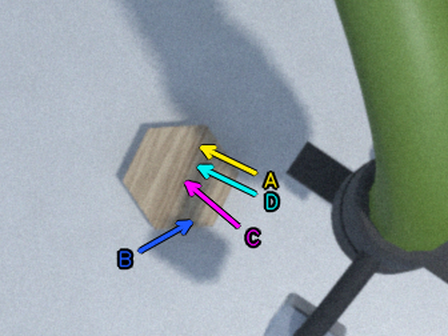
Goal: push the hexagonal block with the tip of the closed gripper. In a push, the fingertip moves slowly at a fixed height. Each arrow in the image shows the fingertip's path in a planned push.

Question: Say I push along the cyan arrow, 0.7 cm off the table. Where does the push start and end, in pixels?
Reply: From (254, 193) to (199, 167)

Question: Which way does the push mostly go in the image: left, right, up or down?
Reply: left

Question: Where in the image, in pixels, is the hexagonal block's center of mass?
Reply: (180, 177)

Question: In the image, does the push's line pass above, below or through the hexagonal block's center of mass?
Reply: Above it

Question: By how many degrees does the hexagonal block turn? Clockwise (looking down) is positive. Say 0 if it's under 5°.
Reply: -16
